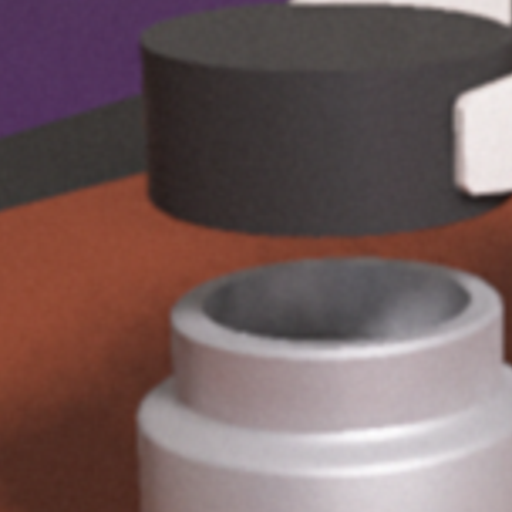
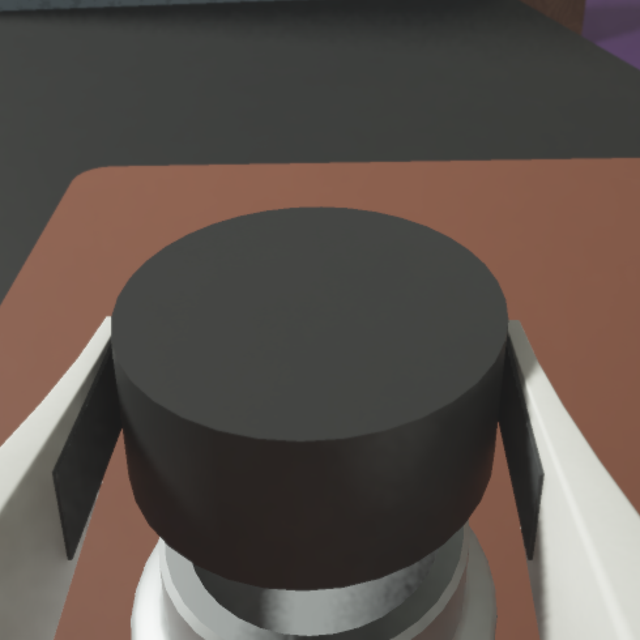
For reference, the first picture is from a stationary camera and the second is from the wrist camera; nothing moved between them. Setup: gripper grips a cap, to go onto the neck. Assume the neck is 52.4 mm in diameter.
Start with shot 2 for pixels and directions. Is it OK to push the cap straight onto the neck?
Yes. It's lined up and straight, so guide it straight on.
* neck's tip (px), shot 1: (338, 301)
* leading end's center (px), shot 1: (335, 189)
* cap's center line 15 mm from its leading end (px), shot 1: (332, 98)
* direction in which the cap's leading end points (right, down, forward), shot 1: [-0.03, 0.96, 0.26]
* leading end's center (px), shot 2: (314, 430)
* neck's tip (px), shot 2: (316, 515)
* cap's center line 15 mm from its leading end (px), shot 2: (313, 354)
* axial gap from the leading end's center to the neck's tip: 0.0187 m
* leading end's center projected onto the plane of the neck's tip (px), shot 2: (315, 514)
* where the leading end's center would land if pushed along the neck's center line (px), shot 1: (338, 301)
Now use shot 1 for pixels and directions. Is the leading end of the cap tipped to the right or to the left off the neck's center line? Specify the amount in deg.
0.0 degrees
